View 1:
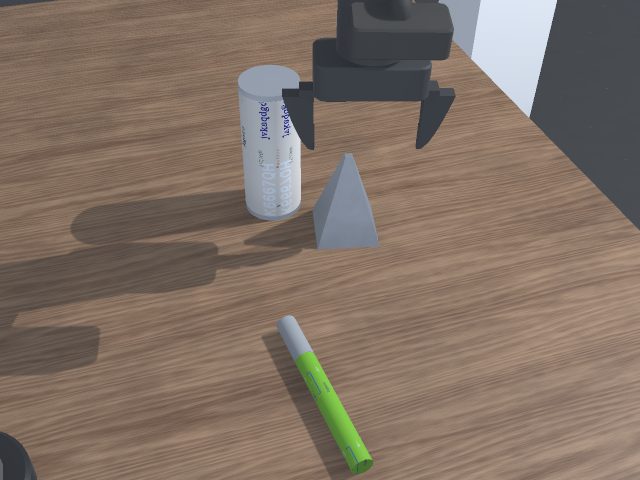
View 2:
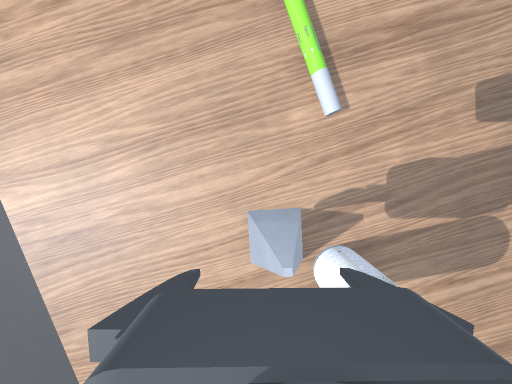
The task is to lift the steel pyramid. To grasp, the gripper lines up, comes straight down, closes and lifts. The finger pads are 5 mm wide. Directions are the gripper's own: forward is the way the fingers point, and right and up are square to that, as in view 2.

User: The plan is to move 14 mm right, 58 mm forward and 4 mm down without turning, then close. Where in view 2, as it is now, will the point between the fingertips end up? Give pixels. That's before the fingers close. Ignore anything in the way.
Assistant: (280, 244)

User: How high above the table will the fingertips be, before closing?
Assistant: 36 mm

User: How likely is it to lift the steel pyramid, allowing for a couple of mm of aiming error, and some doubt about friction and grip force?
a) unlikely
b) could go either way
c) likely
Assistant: b
